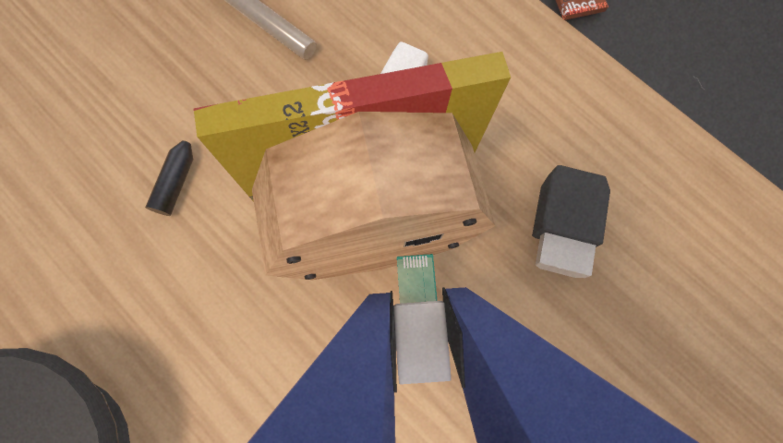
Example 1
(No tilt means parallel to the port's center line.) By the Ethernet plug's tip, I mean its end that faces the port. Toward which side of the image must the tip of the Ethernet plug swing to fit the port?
Left
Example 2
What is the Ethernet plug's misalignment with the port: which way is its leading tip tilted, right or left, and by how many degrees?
Right, 8.8 degrees
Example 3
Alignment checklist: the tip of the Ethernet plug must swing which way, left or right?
left
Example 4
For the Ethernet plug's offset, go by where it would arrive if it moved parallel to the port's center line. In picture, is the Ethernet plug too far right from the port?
No
